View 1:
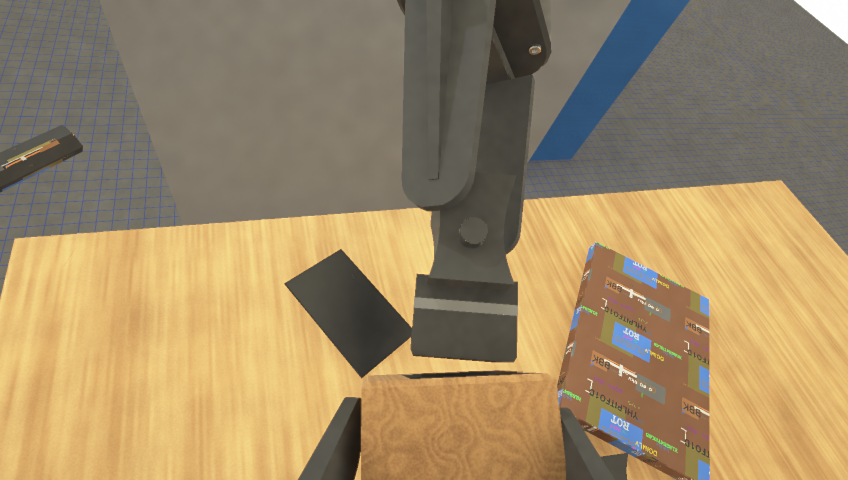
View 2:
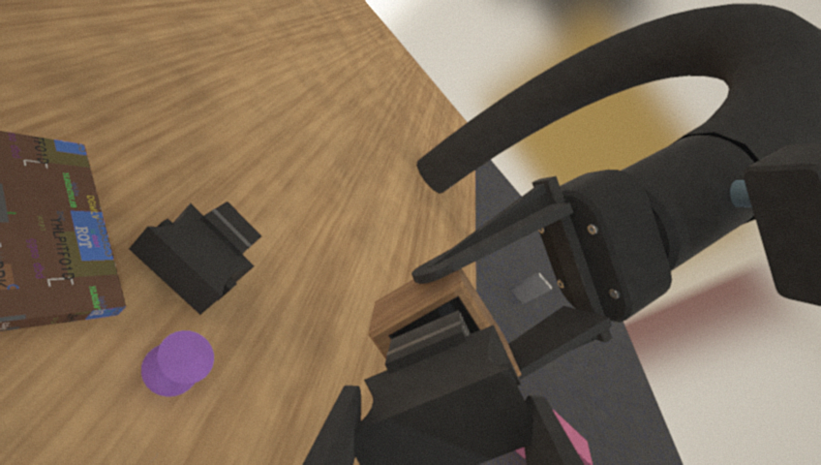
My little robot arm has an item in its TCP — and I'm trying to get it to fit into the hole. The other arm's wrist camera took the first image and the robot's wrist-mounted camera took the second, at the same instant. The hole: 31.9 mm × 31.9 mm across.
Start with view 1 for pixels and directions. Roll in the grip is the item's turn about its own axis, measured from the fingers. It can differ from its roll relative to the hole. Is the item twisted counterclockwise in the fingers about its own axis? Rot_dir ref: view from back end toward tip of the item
yes

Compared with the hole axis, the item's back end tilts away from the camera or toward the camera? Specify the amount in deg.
away, 1°

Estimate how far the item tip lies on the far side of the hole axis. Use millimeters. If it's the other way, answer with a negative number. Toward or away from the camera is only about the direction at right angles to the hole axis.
2.0

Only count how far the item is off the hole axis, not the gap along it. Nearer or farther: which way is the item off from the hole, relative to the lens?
Farther

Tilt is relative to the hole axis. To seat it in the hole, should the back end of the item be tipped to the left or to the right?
left

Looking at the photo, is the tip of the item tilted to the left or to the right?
To the left.

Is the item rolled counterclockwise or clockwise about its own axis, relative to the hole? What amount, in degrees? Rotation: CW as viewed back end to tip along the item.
clockwise, 6°
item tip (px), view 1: (458,359)
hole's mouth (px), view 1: (460,374)
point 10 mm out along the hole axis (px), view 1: (458,340)
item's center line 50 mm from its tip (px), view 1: (465,209)
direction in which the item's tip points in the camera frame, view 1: [-0.08, 0.96, -0.28]
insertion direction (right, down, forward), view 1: [0.04, 0.96, -0.27]
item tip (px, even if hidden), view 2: (440,355)
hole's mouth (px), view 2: (443,347)
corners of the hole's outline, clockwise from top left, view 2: (391,336), (457,298), (496,358), (431,393)
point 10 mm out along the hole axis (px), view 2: (445,360)
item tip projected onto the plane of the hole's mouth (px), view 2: (439,349)
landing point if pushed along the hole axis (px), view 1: (459,374)

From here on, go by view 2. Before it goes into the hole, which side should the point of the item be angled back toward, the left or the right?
It should be angled back toward the left.

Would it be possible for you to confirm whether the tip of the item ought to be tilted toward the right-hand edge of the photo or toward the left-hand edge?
It ought to be tilted toward the left-hand edge.

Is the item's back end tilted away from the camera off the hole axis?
no

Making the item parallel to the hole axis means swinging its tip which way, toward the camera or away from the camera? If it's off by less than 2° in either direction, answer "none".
toward
